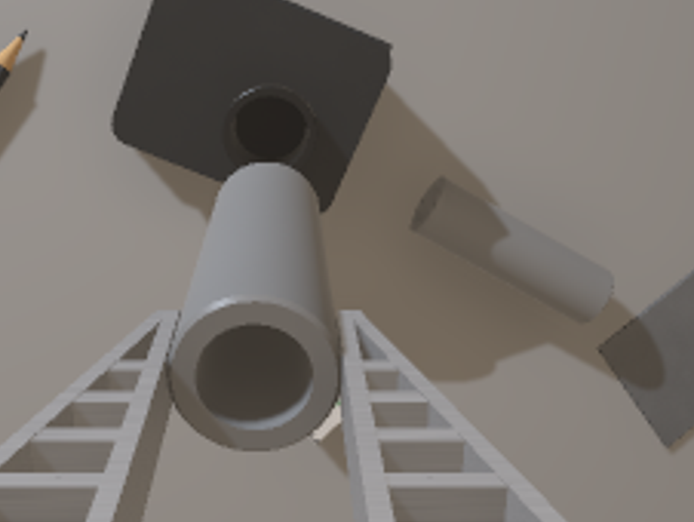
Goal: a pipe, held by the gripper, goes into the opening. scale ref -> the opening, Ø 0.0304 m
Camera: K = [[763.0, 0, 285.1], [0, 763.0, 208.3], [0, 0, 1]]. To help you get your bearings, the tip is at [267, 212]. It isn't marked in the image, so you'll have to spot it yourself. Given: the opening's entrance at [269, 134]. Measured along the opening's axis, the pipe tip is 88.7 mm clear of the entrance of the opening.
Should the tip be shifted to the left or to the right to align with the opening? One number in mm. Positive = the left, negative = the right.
1.0

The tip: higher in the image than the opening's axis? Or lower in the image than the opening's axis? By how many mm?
4.9 mm lower

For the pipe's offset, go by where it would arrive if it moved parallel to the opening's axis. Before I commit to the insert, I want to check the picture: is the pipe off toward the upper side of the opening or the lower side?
It's off toward the lower side in the picture.
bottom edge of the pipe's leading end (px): [267, 261]
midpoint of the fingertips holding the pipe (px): [258, 336]
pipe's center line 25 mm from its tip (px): [264, 242]
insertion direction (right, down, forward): [0.00, -0.29, 0.96]
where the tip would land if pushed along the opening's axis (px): [272, 146]
